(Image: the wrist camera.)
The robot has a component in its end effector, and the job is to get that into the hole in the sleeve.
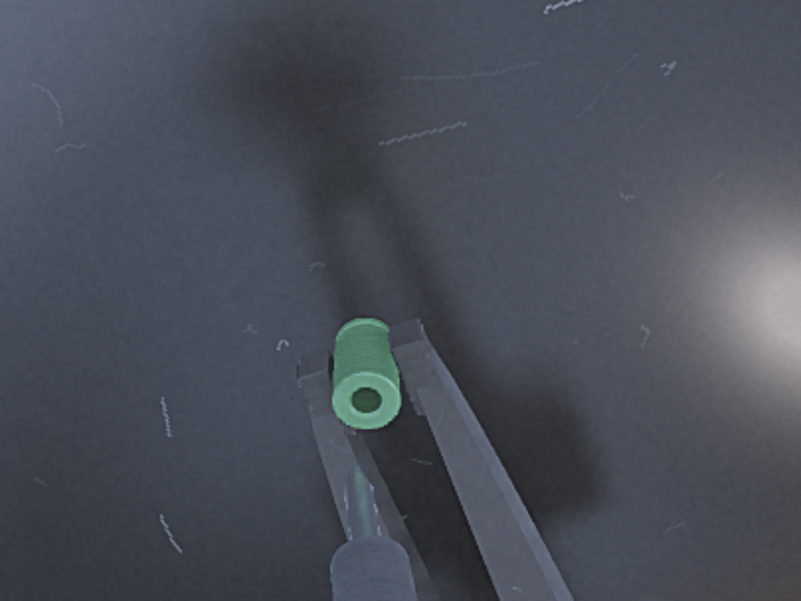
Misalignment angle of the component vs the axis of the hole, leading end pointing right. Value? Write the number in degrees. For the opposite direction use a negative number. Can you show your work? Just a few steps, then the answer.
Leading end at (354, 462)
30 mm back along its center line: (370, 567)
If it were straight, that would be at (353, 567)
The difference has a component of 16.8 px right
At about 5.59 px/mm, that's 16.8 / 5.59 = 3.0 mm
Its rear end leans asin(3.0 / 30) = 6° that way, so its leading end points left
Final answer: -6

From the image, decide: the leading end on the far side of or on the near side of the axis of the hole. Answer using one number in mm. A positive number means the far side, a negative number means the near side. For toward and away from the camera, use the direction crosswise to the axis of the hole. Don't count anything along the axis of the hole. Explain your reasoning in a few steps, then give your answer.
Leading end at (354, 462), hole at (366, 402)
Gap along the axis ≈ 4.2 mm
Pushed straight in, it lands at (354, 450)
Its miss has a component of 47.9 px to the far side
Scale that way ≈ 3.93 px/mm
Offset = 47.9 / 3.93 = 12.2 mm
Final answer: +12.2
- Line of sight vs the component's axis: 38°
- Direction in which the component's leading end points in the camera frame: [-0.03, -0.43, 0.90]
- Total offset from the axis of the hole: 12.4 mm
